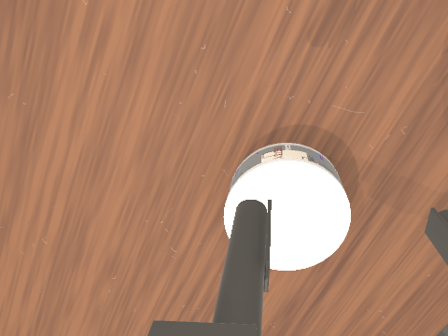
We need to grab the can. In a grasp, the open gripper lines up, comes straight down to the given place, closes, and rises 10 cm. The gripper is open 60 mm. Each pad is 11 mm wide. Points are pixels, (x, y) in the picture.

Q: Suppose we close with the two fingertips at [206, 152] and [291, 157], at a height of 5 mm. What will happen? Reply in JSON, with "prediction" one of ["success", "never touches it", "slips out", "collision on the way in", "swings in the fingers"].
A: {"prediction": "collision on the way in"}
